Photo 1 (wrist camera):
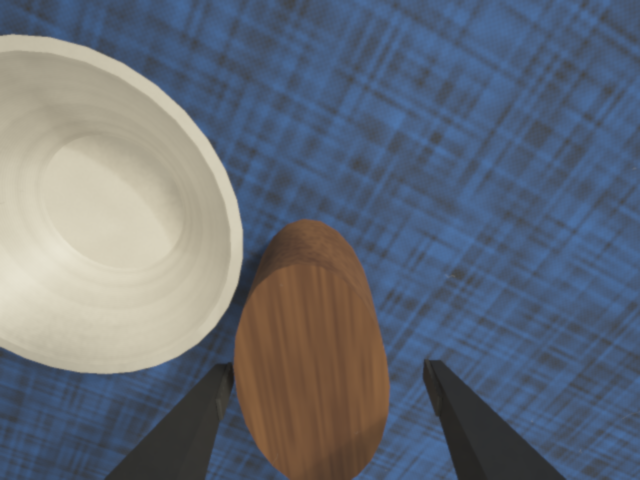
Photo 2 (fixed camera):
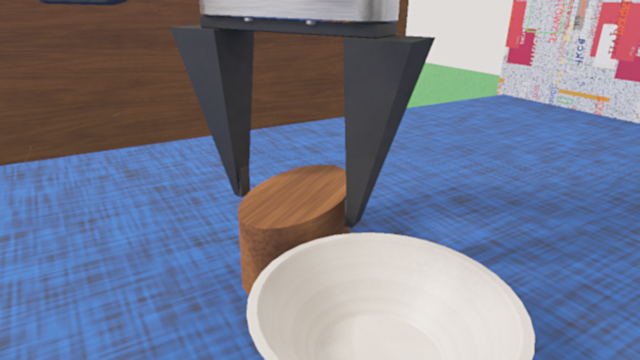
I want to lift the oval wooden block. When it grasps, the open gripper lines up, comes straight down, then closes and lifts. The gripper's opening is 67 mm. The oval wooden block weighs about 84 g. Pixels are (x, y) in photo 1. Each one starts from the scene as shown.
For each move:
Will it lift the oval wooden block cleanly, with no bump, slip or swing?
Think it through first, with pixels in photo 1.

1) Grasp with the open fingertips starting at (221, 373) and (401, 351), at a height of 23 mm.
Way in: clear.
The fingers overlap it by 17 mm from their tips.
Width at the pads: 49 mm
Once gripped, the pads press on it head-on.
Weight: about 84 g
Center of mass: (314, 351), 2 mm horizontally from the middle of where it's gripped
The pads can hold that.
Answer: Yes

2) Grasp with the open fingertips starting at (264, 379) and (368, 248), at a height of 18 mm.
Way in: a finger hits the oval wooden block at (264, 428).
Answer: No

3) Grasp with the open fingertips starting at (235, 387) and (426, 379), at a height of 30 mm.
Way in: clear.
The fingers overlap it by 10 mm from their tips.
Width at the pads: 49 mm
Once gripped, the pads press on it about 5° from head-on.
Weight: about 84 g
Center of mass: (314, 351), 6 mm horizontally from the middle of where it's gripped
The pads can hold that.
Answer: Yes
